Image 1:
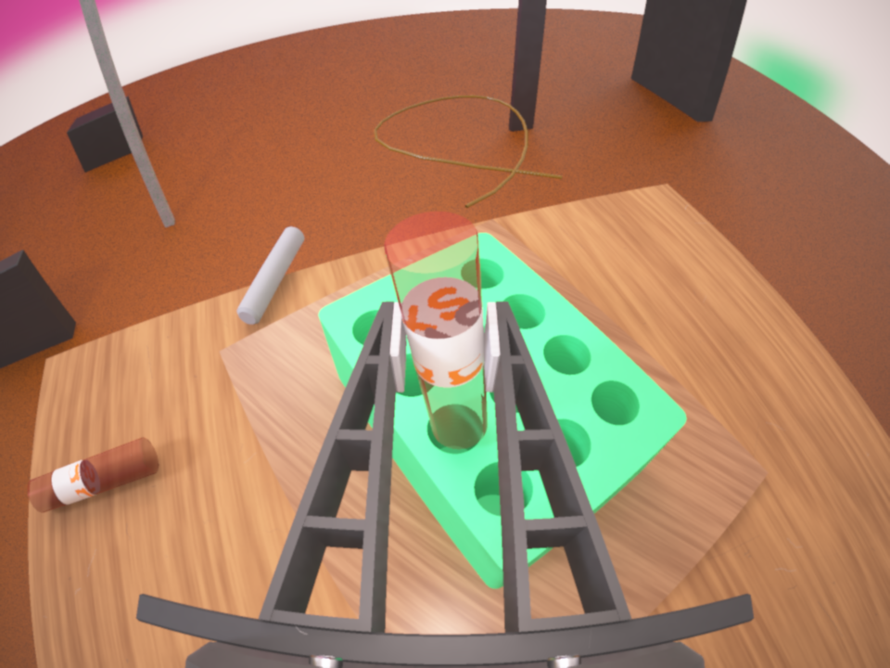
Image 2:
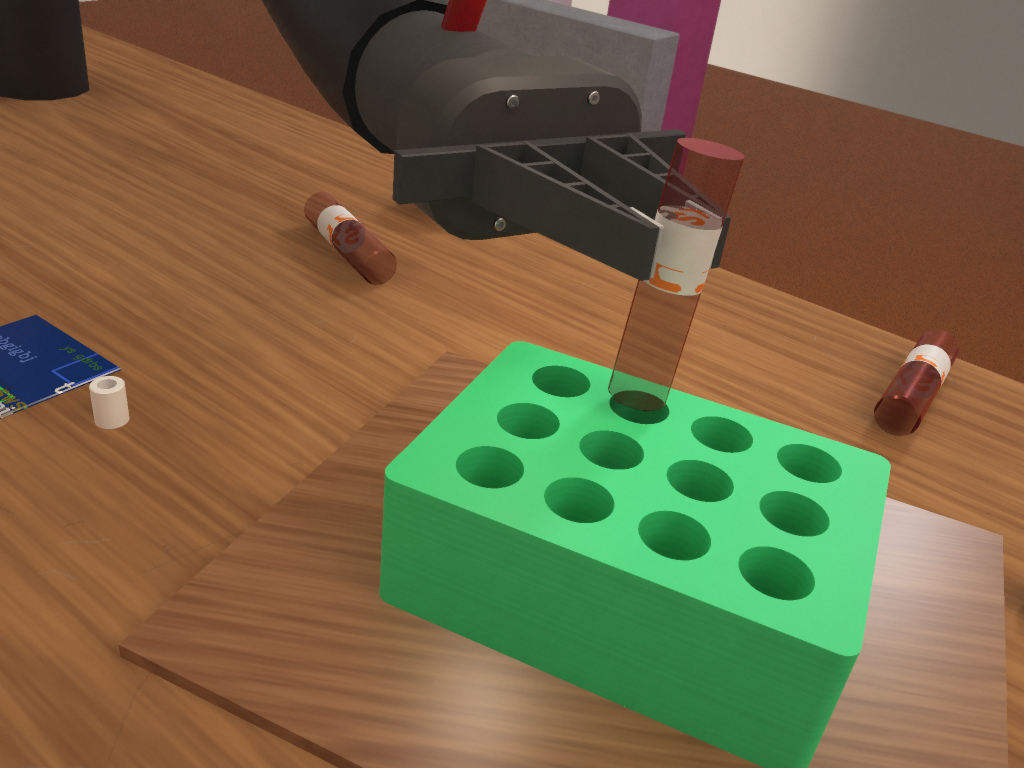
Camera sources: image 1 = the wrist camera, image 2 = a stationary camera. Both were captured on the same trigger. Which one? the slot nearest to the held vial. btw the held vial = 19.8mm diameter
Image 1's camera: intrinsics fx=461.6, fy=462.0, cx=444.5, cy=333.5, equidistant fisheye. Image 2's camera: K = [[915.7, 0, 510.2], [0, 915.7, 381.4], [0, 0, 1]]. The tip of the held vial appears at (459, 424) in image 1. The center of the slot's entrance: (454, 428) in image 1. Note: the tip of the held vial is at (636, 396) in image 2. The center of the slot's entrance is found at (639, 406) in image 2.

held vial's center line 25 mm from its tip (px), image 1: (454, 388)
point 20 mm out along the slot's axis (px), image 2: (650, 355)
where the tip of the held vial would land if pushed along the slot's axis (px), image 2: (634, 406)
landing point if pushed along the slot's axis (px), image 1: (459, 429)
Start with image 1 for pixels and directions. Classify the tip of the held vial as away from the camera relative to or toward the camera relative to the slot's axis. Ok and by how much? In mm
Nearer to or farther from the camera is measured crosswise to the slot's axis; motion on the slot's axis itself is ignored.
0.5 mm toward
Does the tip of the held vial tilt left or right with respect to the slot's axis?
right
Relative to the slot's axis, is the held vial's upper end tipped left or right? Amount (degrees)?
6° left
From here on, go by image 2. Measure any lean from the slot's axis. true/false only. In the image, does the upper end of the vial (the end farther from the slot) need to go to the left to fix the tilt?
true
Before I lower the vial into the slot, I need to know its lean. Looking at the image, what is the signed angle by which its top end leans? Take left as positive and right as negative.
-4°
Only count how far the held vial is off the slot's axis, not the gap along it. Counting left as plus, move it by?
-1.7 mm
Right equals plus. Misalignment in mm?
-1.7 mm
